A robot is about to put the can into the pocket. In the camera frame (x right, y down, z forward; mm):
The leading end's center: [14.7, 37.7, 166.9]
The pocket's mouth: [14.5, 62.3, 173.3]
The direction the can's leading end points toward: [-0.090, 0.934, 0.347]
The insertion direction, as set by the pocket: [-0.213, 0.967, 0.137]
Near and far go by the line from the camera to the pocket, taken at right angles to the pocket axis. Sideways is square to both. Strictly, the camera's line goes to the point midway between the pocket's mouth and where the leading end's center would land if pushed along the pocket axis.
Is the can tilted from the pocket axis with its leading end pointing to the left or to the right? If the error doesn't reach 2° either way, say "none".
right
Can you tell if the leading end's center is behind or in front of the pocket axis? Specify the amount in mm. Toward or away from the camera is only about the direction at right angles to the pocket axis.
3.8 mm in front
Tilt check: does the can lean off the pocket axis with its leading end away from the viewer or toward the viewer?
away
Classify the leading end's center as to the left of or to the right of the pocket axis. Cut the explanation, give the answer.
left
